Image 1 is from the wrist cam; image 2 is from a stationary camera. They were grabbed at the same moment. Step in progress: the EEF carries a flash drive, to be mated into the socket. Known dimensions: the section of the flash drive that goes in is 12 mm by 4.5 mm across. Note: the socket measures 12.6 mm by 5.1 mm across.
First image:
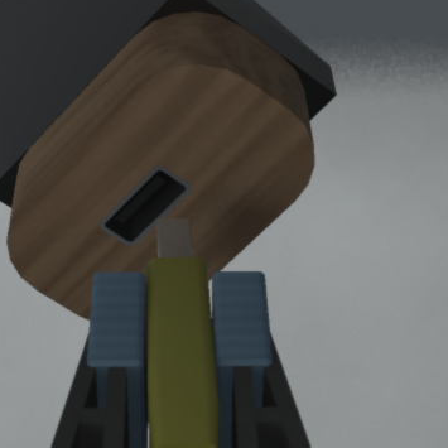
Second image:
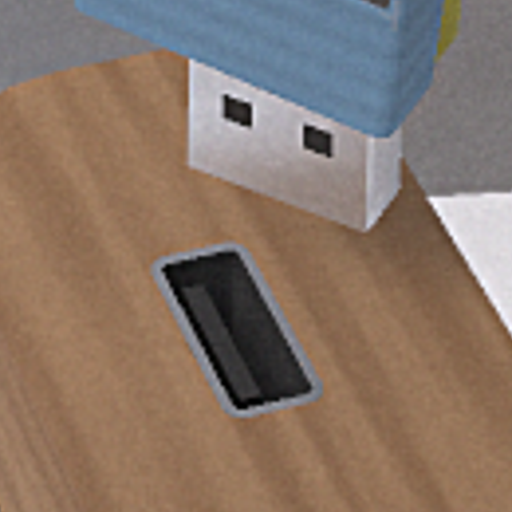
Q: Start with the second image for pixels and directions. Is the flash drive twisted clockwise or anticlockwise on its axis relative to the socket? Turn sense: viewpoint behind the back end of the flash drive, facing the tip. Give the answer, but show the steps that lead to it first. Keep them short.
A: Across its tip, its midline runs from (202, 146) to (383, 213)
Matched to the socket, that would run from (253, 118) to (331, 243)
So it's rolled about 40° anticlockwise
So: anticlockwise
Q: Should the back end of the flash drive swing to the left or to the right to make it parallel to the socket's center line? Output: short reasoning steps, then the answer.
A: Tip at (292, 179)
10 mm back along its center line: (297, 46)
If it were straight, that would be at (305, 51)
The difference has a component of 7.8 px to the left
At about 17.4 px/mm, that's 7.8 / 17.4 = 0.4 mm
Its back end leans asin(0.4 / 10) = 2° that way, so its tip points to the right
So: right
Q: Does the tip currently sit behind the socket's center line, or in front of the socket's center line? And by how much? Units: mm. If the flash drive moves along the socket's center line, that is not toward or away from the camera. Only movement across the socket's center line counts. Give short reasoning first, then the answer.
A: The second image: tip at (292, 179), socket at (235, 328)
The first image: tip at (174, 254), socket at (144, 206)
Let g be the gap along the axis, d the offset away from the second image's camera, and s the offset to the right in the second image
s ≈ 2.4 mm
In the second image it looks 8.9 mm out along the axis: 0.71 g + 0.71 d - 0.01 s = 8.9
In the first image it looks 6.3 mm out along the axis: 0.61 g - 0.34 d + 0.72 s = 6.3
Solving: g = 9.3 mm, d = 3.3 mm
So: behind, 3.3 mm
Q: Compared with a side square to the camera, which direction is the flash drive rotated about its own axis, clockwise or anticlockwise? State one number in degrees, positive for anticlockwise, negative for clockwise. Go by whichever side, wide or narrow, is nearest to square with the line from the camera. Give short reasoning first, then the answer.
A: Across its tip, its midline runs from (202, 146) to (383, 213)
Square to the camera, that would run from (190, 174) to (393, 185)
So it's rolled about 26° clockwise
So: -26
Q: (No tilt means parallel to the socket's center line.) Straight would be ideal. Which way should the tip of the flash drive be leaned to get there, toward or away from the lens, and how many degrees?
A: Away from the lens, 2°
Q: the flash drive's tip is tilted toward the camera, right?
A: yes
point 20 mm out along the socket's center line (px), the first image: (143, 303)
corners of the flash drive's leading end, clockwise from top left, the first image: (156, 217), (190, 217), (191, 290), (157, 291)
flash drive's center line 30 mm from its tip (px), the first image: (181, 413)
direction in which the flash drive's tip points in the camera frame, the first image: [-0.02, -0.42, 0.91]
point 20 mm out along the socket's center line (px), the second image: (259, 76)
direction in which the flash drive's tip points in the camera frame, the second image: [-0.01, 0.85, 0.53]
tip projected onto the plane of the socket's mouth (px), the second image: (280, 294)
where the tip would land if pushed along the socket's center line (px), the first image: (173, 211)
